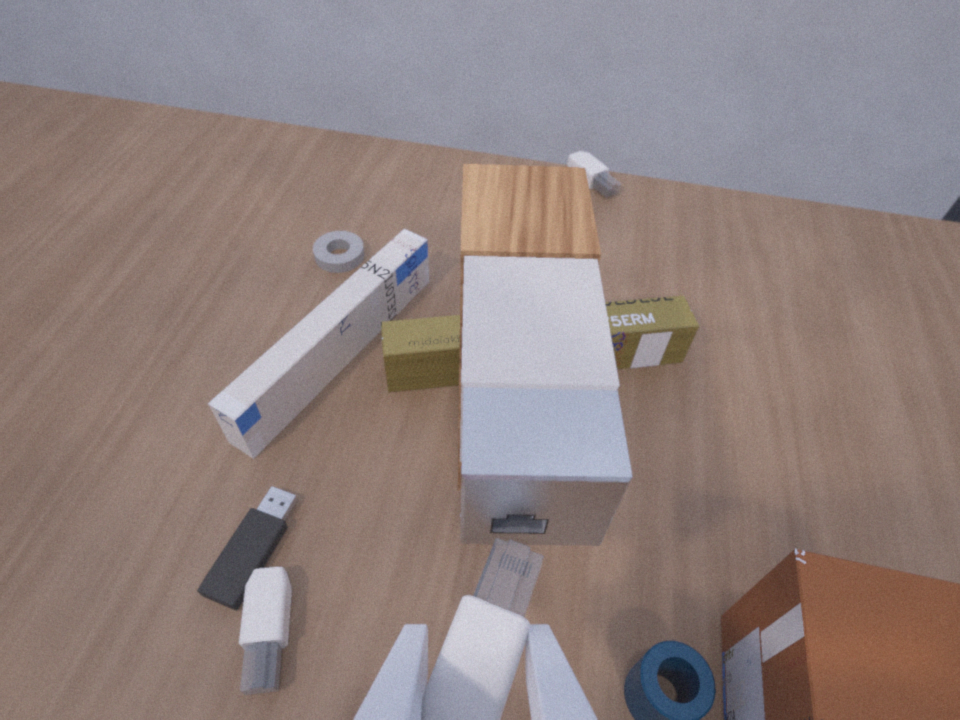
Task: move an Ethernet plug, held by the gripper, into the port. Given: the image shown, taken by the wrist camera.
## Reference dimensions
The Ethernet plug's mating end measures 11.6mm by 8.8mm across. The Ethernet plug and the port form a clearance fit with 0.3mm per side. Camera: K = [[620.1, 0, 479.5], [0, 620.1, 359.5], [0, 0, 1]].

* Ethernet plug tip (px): (519, 551)
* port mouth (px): (519, 526)
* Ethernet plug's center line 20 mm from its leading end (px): (488, 636)
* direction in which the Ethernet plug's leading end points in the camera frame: [0.37, -0.74, 0.56]
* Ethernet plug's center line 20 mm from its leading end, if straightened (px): (522, 642)
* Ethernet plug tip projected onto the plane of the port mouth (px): (518, 532)
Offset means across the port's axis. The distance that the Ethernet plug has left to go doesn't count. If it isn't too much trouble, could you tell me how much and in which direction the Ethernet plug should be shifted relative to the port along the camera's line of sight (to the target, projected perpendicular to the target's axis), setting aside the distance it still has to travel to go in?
4 mm toward the camera
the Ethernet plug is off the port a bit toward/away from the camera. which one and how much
away, 4 mm
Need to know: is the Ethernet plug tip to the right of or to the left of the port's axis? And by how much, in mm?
0 mm
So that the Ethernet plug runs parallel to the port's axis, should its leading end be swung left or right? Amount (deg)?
22 deg left
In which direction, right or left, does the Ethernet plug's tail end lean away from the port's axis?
left
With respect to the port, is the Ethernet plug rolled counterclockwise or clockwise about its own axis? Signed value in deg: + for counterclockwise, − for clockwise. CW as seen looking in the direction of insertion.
2
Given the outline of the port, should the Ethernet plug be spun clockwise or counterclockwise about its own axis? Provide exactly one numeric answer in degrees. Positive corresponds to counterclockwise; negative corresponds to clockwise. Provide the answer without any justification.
-2
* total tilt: 22 deg
